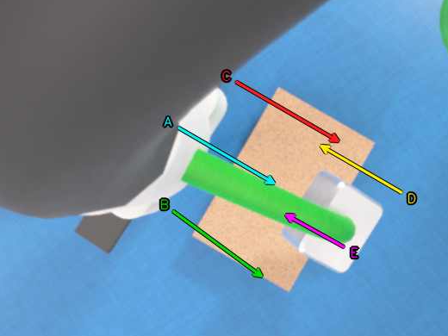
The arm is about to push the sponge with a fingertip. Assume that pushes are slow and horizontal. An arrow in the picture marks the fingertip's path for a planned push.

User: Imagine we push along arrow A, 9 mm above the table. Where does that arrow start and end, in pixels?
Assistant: From (178, 128) to (273, 183)

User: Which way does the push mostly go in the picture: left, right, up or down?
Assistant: right

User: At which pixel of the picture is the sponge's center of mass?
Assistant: (284, 188)

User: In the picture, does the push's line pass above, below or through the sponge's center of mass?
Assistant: Through it

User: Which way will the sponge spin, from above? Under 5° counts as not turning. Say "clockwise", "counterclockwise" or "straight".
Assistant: straight
